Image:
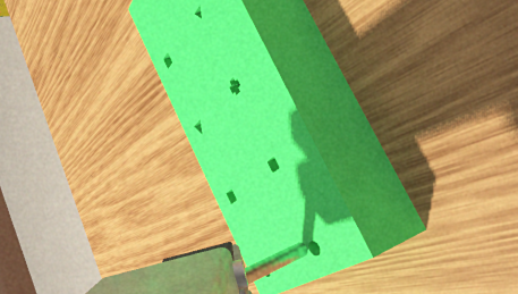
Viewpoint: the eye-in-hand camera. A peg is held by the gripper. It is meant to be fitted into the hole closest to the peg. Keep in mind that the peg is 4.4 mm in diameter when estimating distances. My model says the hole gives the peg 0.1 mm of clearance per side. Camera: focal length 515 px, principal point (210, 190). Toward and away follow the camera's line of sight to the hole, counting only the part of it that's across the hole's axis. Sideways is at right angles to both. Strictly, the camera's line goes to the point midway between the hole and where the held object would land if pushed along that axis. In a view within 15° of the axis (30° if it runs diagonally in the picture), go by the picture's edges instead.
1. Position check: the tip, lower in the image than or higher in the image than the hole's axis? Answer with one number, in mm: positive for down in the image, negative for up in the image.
-1.3

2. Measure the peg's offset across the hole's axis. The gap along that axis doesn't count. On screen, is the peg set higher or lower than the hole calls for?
higher

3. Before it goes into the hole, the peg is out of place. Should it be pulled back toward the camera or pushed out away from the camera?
Pulled back

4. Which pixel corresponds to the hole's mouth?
(314, 248)

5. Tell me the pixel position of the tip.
(302, 249)

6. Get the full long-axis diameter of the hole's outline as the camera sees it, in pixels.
16

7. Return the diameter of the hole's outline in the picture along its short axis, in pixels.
10

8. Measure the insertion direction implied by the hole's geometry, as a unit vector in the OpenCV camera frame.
[0.80, -0.26, 0.54]

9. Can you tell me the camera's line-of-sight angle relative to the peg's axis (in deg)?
49

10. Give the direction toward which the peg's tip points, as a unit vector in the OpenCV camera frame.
[0.78, -0.27, 0.56]

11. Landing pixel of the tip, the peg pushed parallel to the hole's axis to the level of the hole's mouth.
(307, 246)
